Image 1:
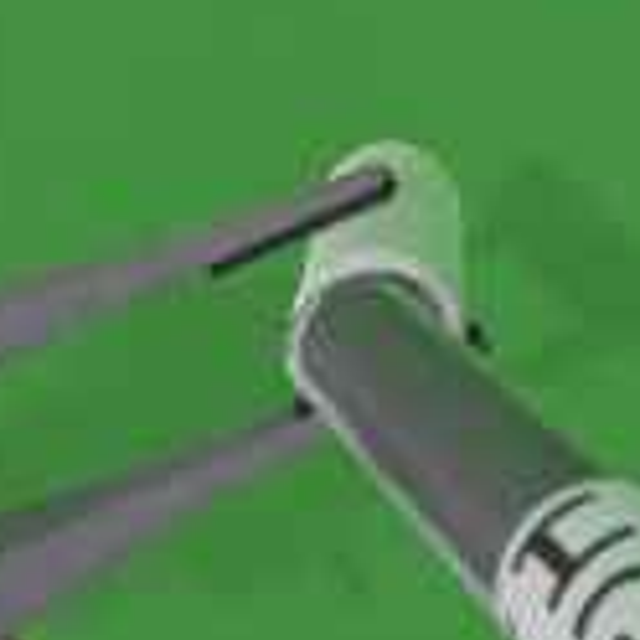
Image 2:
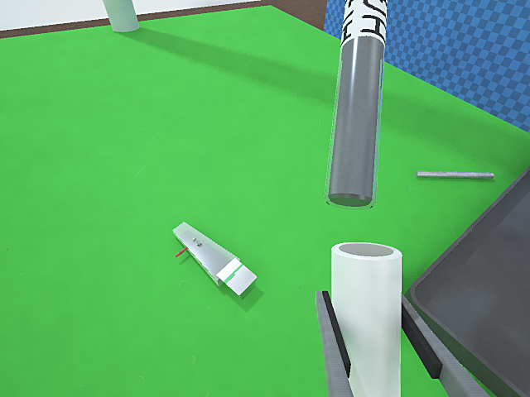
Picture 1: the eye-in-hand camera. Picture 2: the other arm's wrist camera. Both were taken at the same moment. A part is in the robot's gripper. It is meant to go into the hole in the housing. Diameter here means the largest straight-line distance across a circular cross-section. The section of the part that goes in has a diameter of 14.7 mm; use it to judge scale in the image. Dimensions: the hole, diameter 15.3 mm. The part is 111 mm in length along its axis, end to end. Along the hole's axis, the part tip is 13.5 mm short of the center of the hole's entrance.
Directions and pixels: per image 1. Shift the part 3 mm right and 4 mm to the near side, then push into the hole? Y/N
No. That move goes the wrong way. Tilt the part's rear end 21° left and 3° to the far side, pivoting on its leading end. Move the part 3 mm right and 4 mm to the far side. Then push it straight in.
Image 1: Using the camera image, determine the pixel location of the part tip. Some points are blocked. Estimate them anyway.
(352, 340)
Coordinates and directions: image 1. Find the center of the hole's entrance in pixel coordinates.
(377, 336)
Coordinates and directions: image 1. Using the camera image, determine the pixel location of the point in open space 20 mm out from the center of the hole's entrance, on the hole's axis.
(370, 403)
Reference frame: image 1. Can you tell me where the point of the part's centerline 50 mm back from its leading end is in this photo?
(562, 546)
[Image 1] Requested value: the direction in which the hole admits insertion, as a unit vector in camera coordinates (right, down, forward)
[0.04, -0.27, 0.96]
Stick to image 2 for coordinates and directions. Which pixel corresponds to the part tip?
(349, 204)
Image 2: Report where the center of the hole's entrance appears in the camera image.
(365, 249)
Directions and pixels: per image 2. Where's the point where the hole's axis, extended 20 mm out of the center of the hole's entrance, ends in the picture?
(365, 181)
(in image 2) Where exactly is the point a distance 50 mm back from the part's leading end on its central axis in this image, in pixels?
(360, 64)
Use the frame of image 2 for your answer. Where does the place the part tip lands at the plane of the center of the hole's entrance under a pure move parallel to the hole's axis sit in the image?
(348, 249)
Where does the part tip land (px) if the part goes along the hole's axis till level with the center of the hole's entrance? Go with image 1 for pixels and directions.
(358, 299)
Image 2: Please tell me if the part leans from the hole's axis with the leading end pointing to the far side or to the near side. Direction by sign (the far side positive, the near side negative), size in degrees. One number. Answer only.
-21
